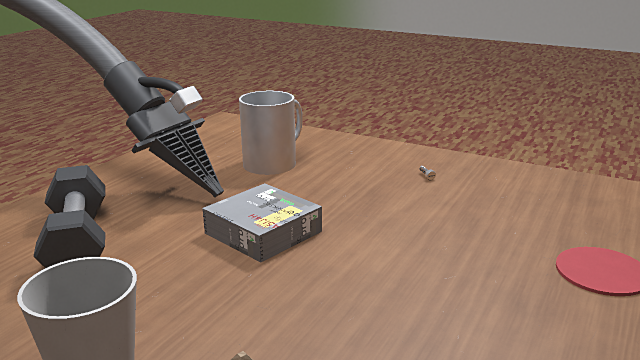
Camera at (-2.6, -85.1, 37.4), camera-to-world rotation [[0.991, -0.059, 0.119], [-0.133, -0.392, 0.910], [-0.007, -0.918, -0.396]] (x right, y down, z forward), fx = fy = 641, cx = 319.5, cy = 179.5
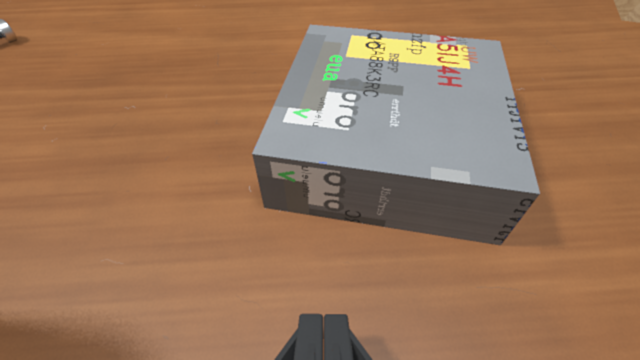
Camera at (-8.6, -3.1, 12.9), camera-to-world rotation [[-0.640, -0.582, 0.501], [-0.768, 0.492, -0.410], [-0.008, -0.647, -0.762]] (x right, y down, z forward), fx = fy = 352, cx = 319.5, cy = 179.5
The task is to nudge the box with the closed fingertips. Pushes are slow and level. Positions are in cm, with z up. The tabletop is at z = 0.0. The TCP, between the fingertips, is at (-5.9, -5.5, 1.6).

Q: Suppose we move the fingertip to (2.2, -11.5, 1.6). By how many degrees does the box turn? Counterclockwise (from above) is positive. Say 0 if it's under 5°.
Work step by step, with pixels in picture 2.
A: The push goes from (323, 326) to (312, 117).
In picture 2, it goes mostly up.
The center of mass is at (390, 118).
The push's line passes left of the center of mass.
Pushing up, left of the center of mass, turns it clockwise.
Answer: -30

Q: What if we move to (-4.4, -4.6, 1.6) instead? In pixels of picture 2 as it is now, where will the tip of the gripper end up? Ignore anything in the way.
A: (274, 308)
